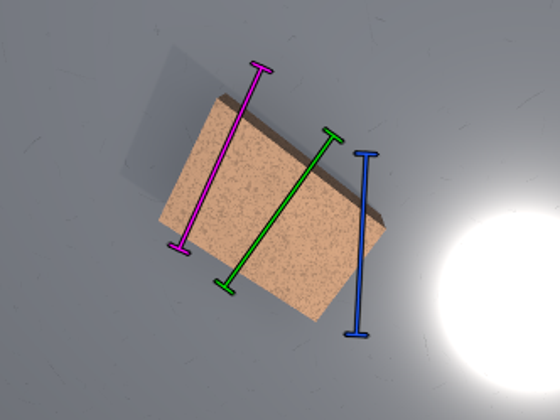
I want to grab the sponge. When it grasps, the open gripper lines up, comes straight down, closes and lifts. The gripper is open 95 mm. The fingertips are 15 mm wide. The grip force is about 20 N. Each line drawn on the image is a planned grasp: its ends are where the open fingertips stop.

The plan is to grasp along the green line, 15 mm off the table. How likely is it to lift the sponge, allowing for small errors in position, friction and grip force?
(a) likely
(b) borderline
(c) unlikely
a
